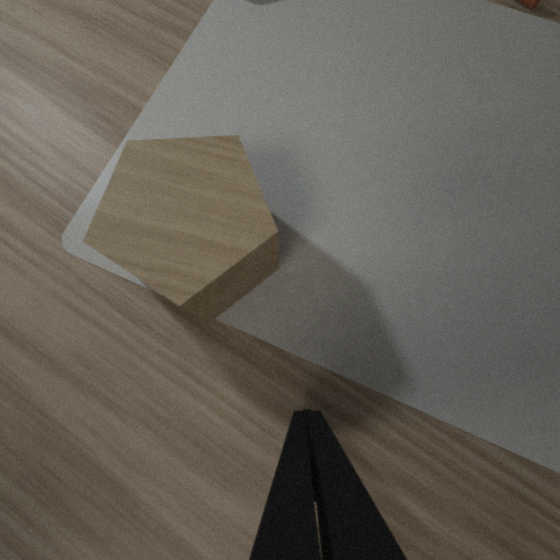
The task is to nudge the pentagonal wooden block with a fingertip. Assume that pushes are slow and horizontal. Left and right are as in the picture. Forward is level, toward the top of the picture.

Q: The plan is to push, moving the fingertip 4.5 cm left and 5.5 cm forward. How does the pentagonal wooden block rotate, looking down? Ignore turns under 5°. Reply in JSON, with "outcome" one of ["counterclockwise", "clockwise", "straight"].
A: {"outcome": "clockwise"}
